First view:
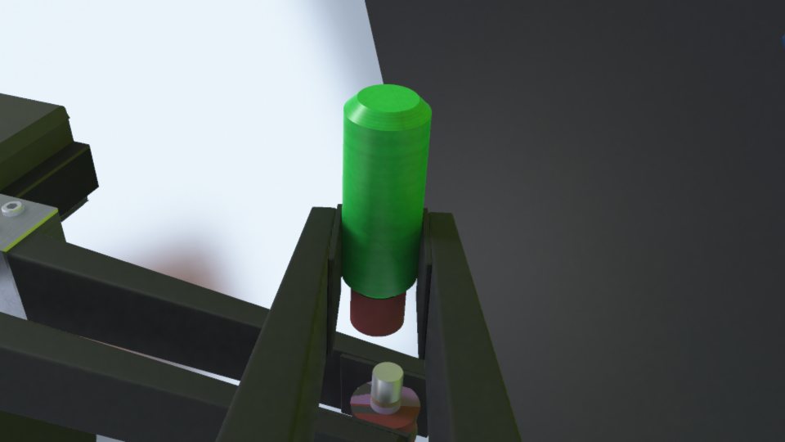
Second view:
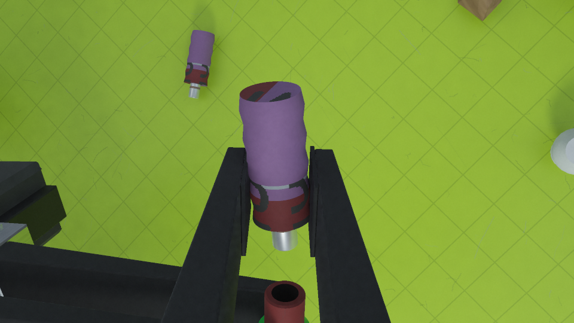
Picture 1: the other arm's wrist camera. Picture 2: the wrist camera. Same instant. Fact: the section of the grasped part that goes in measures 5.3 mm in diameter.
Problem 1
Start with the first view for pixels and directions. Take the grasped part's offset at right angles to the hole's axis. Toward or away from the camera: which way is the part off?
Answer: Toward the camera
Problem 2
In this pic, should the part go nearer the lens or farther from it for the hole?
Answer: Farther
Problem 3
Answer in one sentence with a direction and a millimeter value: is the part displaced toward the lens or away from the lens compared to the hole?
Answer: It is displaced 0.9 mm toward the lens.
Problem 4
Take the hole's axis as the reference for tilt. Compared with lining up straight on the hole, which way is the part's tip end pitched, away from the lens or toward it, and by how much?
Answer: Away from the lens, 6°
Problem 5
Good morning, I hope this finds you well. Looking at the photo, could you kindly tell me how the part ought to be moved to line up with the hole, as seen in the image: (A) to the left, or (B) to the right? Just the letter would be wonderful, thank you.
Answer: A
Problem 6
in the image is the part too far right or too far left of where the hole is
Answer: too far right
